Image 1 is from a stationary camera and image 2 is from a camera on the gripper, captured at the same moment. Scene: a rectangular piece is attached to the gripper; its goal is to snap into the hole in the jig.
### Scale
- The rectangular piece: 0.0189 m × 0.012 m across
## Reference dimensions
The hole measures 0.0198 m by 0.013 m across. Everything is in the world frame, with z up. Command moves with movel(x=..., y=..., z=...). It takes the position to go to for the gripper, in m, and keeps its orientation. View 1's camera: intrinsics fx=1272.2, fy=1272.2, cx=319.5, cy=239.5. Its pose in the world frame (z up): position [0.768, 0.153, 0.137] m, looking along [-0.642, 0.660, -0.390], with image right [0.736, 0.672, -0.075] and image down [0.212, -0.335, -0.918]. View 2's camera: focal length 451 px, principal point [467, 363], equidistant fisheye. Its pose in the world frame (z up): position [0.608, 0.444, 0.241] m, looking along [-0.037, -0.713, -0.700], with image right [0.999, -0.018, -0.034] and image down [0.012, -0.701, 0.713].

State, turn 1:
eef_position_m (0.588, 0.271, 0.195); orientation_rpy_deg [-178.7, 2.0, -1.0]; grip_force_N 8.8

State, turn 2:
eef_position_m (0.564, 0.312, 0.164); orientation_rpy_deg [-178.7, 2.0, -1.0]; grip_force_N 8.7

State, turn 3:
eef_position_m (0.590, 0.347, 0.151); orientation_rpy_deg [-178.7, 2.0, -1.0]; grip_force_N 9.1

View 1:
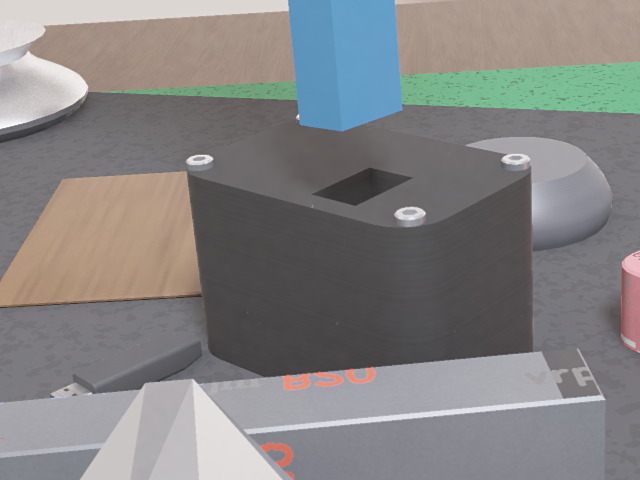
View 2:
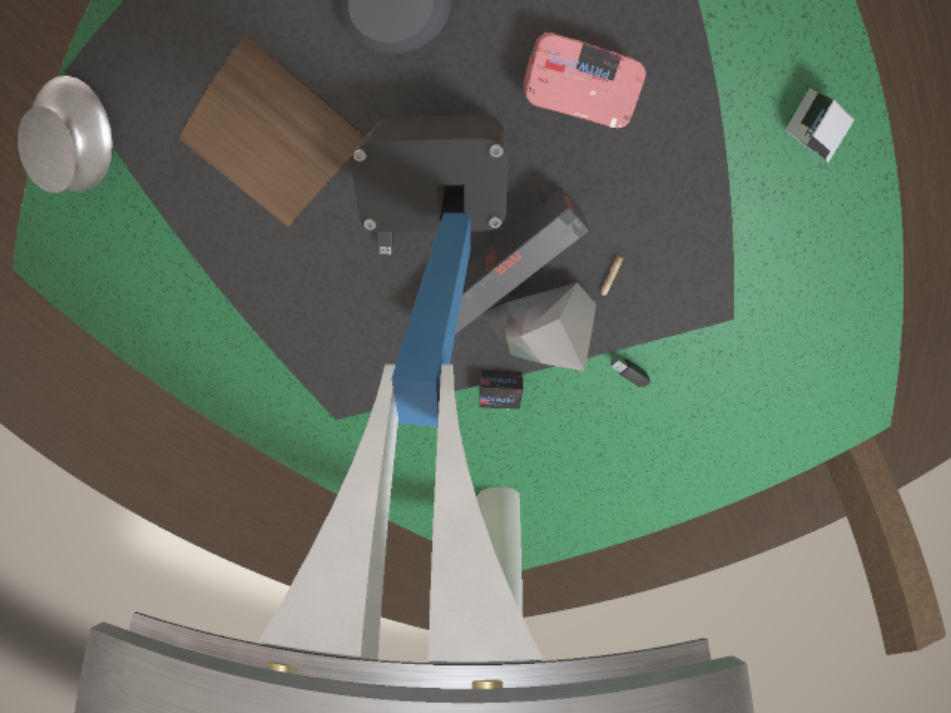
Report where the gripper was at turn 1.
(0.588, 0.271, 0.195)
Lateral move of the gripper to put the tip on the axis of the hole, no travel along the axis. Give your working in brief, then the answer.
Now at (0.590, 0.347, 0.151)
Move by (-0.004, 0.006, 0.000)
x: 0.590 - 0.004 = 0.586
y: 0.347 + 0.006 = 0.353
z: 0.151 + 0.000 = 0.151
Final answer: movel(x=0.586, y=0.353, z=0.151)
